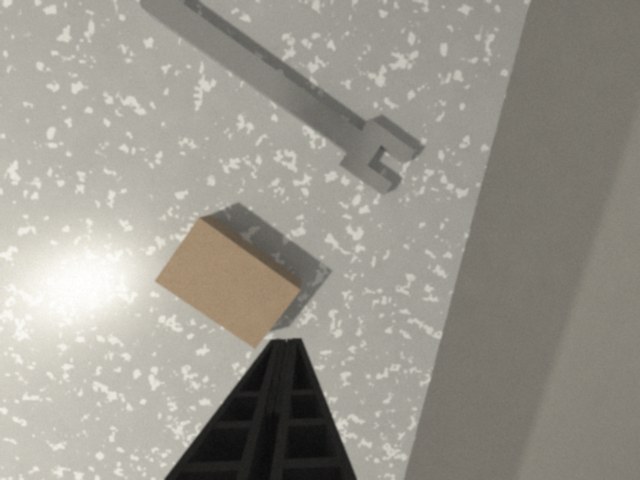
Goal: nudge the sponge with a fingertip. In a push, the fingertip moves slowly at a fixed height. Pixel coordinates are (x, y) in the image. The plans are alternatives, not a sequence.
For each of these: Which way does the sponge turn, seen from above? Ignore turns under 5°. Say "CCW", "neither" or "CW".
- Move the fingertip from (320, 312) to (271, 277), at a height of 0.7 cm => CCW
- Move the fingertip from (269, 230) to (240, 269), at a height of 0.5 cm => neither
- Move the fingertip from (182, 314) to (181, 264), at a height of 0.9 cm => CW
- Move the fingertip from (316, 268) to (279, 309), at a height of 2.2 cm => CW
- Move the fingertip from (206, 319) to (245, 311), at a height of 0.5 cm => CCW
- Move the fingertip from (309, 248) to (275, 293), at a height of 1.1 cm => CW
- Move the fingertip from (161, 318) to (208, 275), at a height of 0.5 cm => CW
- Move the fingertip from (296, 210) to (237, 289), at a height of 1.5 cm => CW
